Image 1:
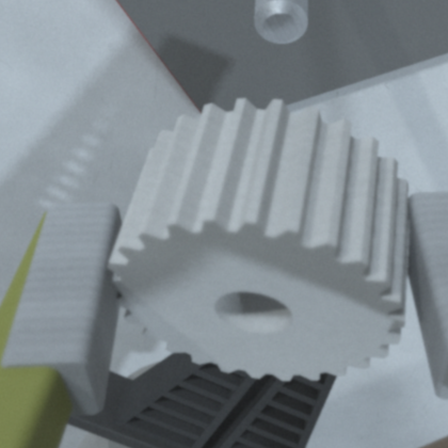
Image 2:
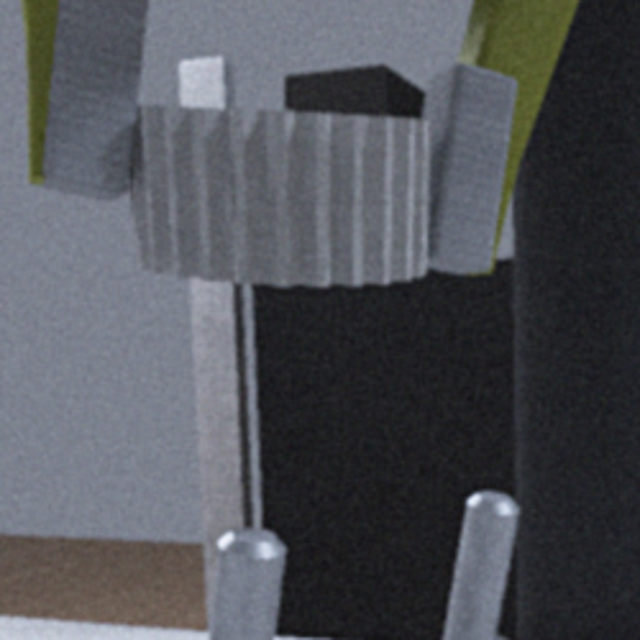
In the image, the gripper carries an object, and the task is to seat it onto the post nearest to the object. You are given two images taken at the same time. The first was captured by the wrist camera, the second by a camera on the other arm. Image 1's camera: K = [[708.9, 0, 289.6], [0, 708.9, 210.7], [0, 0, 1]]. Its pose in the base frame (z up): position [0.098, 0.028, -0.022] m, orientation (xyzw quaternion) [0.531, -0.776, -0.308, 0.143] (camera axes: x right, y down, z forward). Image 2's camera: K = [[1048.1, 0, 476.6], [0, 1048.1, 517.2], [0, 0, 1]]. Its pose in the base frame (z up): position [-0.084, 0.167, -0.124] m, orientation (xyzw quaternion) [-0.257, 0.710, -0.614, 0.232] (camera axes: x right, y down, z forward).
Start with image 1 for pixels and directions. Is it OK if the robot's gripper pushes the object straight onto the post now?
Not yet. Tilt the object's tail end 8 degrees right, pivoting on its leading end. Then slide it straight on.
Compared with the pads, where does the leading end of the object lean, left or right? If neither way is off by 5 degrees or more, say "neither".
right
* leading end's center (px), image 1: (276, 197)
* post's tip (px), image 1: (280, 27)
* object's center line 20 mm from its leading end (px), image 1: (254, 307)
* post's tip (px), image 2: (253, 535)
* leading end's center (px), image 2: (284, 266)
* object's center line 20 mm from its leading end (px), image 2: (282, 120)
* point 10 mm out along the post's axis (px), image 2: (260, 475)
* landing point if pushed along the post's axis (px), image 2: (253, 536)
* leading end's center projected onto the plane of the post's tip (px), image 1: (280, 28)
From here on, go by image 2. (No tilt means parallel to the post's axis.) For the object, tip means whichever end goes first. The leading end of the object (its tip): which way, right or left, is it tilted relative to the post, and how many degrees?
Right, 7°
